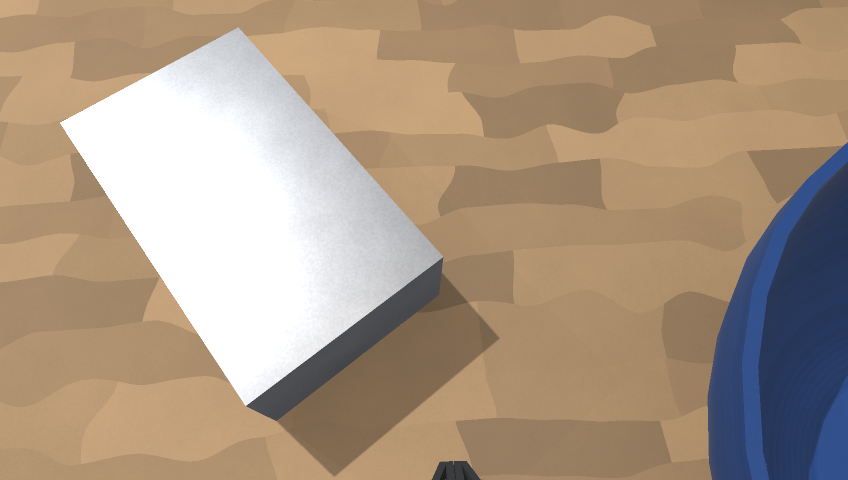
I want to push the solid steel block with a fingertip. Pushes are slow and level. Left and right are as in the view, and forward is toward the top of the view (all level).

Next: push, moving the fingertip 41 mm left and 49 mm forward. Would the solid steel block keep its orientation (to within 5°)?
Yes

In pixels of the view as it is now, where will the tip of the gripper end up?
(317, 296)

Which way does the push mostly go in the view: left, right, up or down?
up

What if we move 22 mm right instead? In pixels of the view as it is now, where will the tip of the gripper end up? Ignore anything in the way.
(532, 468)
